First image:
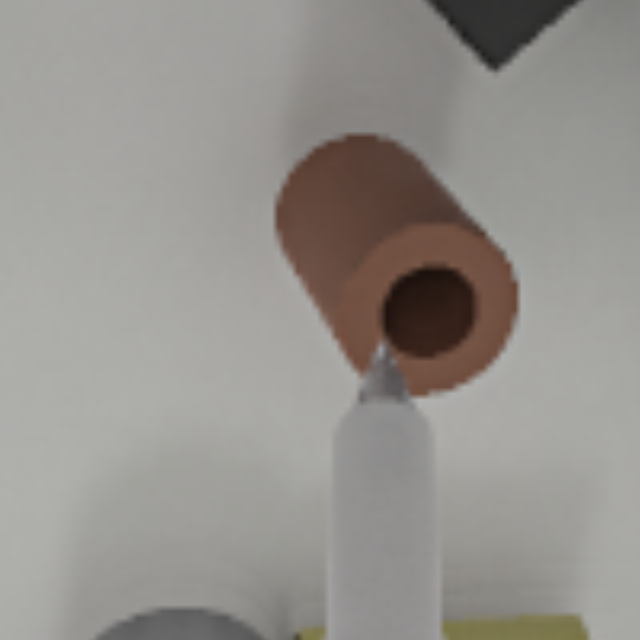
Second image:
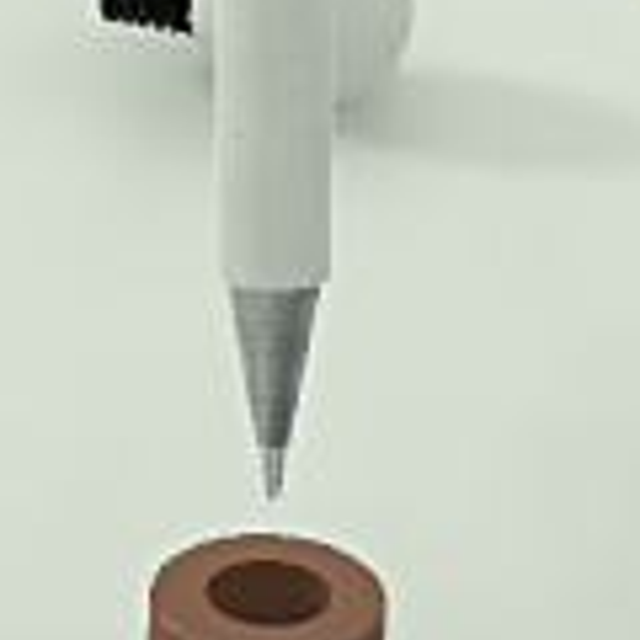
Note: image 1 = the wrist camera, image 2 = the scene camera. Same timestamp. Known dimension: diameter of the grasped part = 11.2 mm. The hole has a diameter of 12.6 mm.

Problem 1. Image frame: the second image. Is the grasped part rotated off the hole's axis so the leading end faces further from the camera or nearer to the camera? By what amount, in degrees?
Nearer, 15 degrees
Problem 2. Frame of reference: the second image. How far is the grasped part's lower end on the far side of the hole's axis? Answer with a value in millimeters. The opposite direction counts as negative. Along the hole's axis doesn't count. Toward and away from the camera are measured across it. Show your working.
The second image: leading end at (273, 497), hole at (268, 593)
The first image: leading end at (383, 346), hole at (429, 312)
Let g be the gap along the axis, d the offset away from the second image's camera, and s the offset to the right in the second image
s ≈ -0.1 mm
In the second image it looks 9.5 mm out along the axis: 0.85 g + 0.52 d = 9.5
In the first image it looks -6.9 mm across the axis (right is positive): -0.89 d + 0.45 s = -6.9
Solving: g = 6.5 mm, d = 7.7 mm
=> 7.7
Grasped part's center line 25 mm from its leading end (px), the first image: (383, 455)
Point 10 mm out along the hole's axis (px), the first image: (452, 343)
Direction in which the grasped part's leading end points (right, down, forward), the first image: [0.00, -0.67, 0.75]
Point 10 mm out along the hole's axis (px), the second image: (273, 506)
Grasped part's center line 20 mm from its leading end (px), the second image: (273, 300)
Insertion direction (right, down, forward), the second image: [-0.03, 0.82, 0.57]
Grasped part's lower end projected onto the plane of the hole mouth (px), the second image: (269, 553)
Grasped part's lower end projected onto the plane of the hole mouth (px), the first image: (370, 325)
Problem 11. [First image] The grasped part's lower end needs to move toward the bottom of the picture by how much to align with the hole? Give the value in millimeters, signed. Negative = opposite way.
-1.0
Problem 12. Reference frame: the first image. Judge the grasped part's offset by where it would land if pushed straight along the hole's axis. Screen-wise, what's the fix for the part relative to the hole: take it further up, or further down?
Take it further up on the screen.
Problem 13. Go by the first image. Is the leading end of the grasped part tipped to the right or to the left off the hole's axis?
Right
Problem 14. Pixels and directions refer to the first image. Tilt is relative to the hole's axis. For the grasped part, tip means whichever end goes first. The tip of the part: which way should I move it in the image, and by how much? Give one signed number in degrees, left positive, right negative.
15°
